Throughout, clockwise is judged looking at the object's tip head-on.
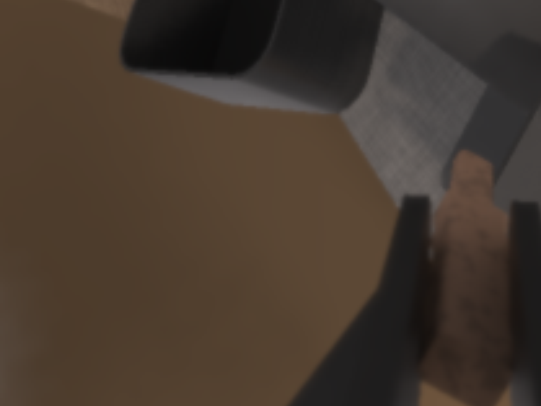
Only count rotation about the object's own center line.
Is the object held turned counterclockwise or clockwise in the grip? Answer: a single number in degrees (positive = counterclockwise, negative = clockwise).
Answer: 27
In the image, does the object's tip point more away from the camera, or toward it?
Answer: away
